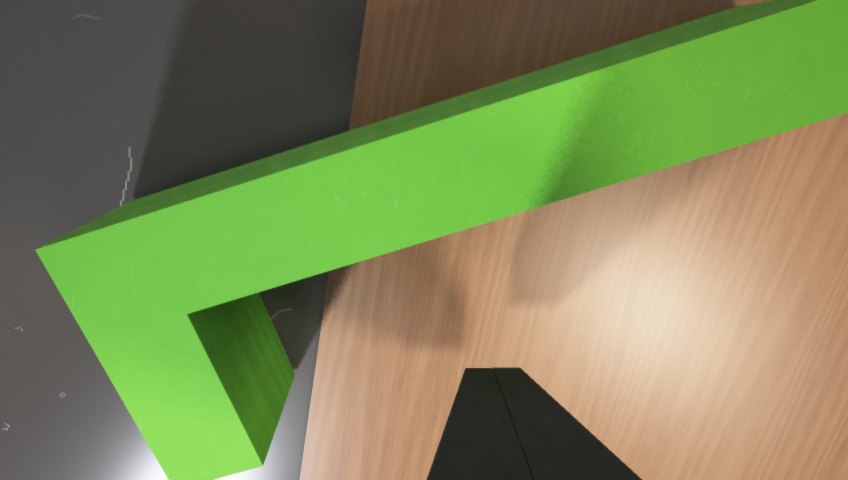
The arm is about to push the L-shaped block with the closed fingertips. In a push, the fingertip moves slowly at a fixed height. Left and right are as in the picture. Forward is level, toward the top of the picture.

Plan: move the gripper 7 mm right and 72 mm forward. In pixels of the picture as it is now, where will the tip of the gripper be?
(542, 61)

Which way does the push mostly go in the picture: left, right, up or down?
up

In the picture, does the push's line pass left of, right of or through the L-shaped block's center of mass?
Right of it

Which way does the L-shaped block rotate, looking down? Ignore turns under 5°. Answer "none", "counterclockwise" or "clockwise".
counterclockwise

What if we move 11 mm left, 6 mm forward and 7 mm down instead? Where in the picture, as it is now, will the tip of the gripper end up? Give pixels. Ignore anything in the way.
(442, 350)

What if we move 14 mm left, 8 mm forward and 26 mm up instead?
(436, 436)

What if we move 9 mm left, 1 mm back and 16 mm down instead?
(447, 357)

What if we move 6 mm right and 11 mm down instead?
(506, 364)

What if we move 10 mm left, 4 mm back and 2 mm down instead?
(446, 401)

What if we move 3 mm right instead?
(503, 390)
